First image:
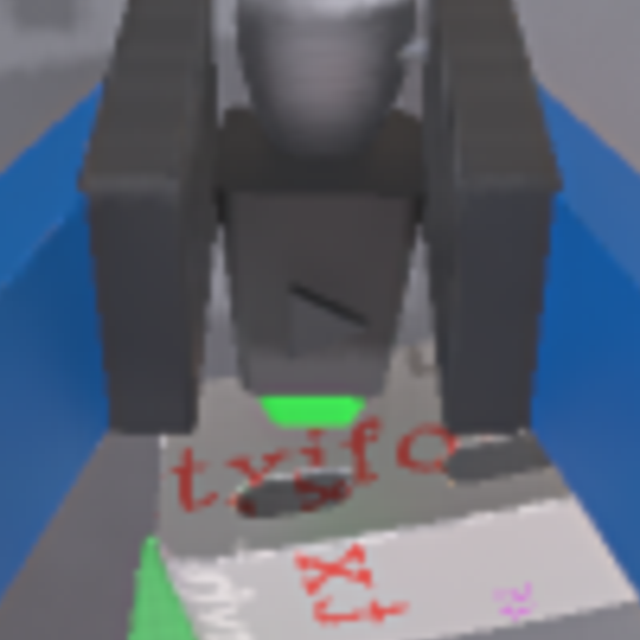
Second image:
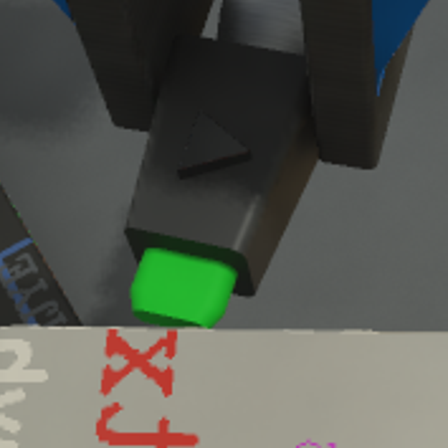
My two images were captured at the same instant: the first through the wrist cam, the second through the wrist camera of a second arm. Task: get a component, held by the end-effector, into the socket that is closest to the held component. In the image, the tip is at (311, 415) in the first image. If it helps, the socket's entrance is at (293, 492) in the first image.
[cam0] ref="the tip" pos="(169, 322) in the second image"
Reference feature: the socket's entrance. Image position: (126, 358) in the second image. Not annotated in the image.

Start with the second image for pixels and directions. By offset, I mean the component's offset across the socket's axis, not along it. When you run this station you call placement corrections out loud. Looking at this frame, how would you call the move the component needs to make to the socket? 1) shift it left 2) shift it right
1
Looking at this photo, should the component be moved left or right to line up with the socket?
It should be moved left.
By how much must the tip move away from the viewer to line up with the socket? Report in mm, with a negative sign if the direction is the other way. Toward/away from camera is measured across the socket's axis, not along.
-3.7
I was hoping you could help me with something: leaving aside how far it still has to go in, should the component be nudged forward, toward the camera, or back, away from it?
forward
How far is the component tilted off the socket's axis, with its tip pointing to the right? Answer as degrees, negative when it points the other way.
-13.3
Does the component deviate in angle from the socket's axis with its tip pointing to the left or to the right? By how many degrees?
left, 13.3°
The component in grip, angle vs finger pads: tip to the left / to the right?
left
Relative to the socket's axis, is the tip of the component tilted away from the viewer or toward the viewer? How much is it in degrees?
away, 2.8°
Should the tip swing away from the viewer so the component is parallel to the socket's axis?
no
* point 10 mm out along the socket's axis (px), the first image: (271, 423)
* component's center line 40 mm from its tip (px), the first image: (323, 65)
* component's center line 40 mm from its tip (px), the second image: (275, 29)
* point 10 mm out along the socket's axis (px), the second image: (135, 270)
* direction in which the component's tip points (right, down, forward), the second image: [-0.27, 0.88, -0.39]
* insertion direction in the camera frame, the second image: [-0.03, 0.91, -0.41]
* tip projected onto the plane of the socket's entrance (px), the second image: (164, 375)
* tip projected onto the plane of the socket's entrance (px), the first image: (323, 457)
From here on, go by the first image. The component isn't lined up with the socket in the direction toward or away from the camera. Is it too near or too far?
Too far
